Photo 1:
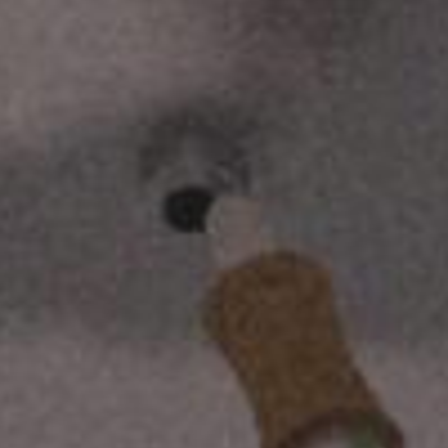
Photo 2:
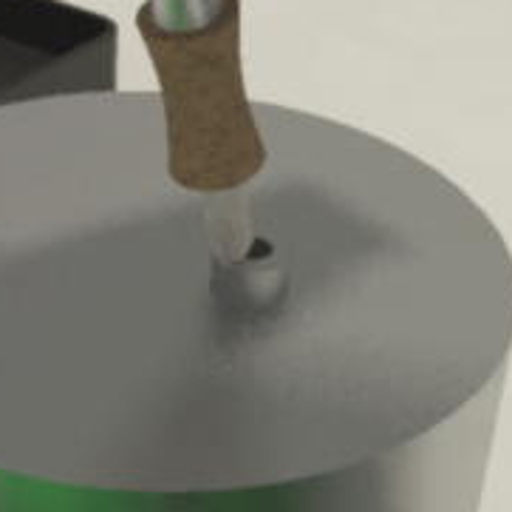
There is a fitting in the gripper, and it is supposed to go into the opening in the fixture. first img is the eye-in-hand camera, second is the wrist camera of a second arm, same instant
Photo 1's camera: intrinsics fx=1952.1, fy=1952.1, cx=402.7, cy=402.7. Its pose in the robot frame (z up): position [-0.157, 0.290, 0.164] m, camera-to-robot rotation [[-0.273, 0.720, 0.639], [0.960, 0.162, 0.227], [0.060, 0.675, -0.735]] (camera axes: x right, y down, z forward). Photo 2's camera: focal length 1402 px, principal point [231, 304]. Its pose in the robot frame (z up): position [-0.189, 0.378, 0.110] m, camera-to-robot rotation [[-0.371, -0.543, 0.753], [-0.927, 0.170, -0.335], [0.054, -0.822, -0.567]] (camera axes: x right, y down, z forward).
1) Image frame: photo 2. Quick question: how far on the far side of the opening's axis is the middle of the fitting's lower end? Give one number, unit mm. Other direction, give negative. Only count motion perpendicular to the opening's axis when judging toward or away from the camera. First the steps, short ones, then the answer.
Photo 2: tip at [235, 253], opening at [251, 247]
Photo 1: tip at [226, 207], opening at [191, 211]
Let g be the gap along the axis, d the offset away from photo 2's camera, and s the offset to the right in photo 2
s ≈ -2.2 mm
In photo 2 it looks -1.0 mm out along the axis: 0.85 g + 0.53 d = -1.0
In photo 1 it looks 3.4 mm across the axis (right is positive): -0.57 d - 0.82 s = 3.4
Solving: g = 0.6 mm, d = -2.8 mm
Final answer: -2.8

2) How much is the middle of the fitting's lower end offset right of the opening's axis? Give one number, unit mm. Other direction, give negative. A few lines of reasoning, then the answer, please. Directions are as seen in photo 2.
Tip at [235, 253], opening at [251, 247]
Gap along the axis ≈ 0.5 mm
Pushed straight in, it lands at [234, 257]
Its miss has a component of 16.4 px left
Scale that way ≈ 7.38 px/mm
Offset = 16.4 / 7.38 = 2.2 mm
Final answer: -2.2

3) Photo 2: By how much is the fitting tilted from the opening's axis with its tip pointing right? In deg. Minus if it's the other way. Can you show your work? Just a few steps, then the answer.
Tip at [235, 253]
30 mm back along its center line: [198, 67]
If it were straight, that would be at [248, 46]
The difference has a component of 47.7 px left
At about 8.25 px/mm, that's 47.7 / 8.25 = 5.8 mm
Its tail end leans asin(5.8 / 30) = 11° that way, so its tip points right
Final answer: 11

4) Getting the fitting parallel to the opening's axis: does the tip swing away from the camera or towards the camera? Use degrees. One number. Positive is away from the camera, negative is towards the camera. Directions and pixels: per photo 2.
-9
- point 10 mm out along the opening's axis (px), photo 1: [189, 274]
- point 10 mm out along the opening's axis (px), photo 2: [256, 183]
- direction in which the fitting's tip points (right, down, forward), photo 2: [0.15, 0.72, 0.68]
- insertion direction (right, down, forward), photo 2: [-0.05, 0.82, 0.57]
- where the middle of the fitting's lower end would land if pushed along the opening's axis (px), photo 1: [226, 204]
